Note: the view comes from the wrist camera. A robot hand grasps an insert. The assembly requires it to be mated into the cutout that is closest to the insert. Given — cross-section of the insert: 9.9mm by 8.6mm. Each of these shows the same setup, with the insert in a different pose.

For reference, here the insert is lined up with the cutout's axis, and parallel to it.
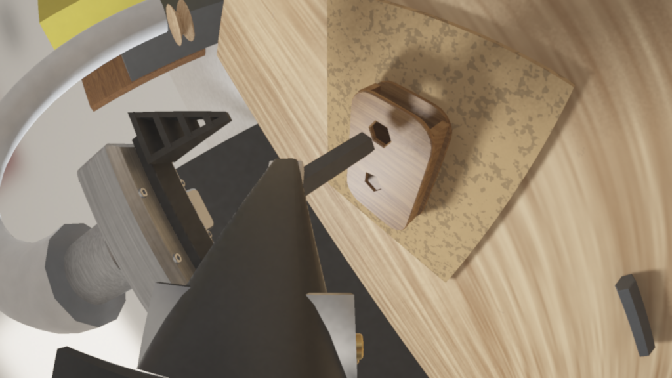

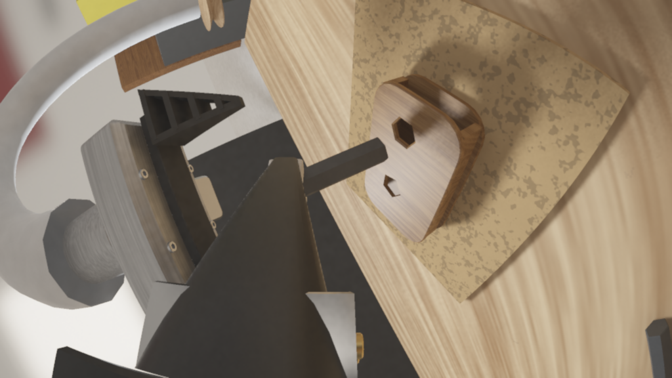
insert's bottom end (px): (381, 149)
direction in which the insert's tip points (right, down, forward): [0.90, -0.41, 0.17]

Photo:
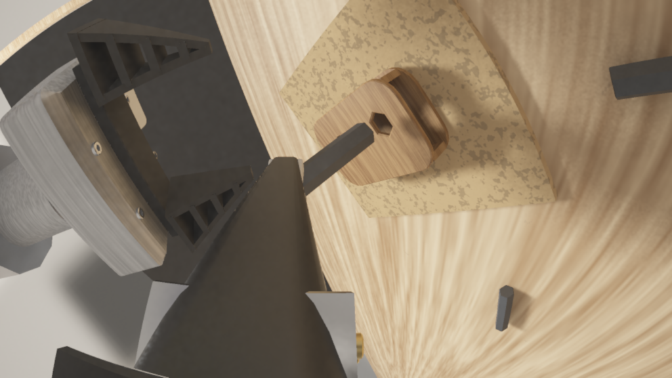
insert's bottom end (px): (366, 131)
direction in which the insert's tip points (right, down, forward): [0.73, -0.60, 0.33]

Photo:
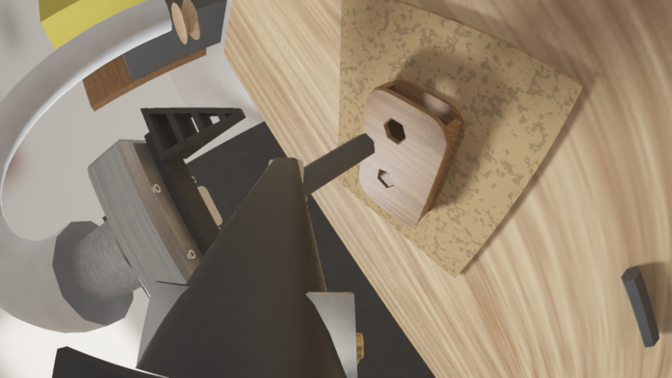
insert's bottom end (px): (367, 143)
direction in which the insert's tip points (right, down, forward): [0.75, -0.50, 0.43]

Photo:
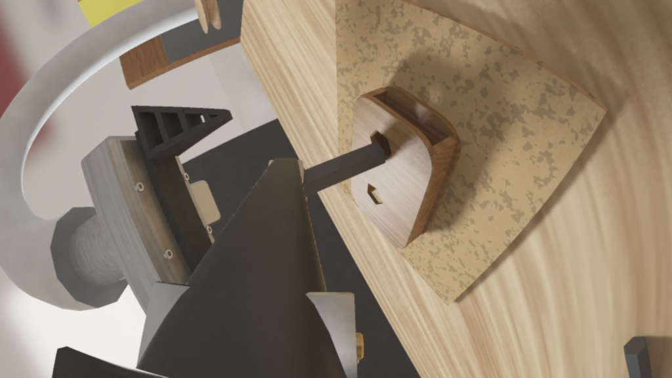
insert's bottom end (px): (379, 152)
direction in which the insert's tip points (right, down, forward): [0.88, -0.38, 0.28]
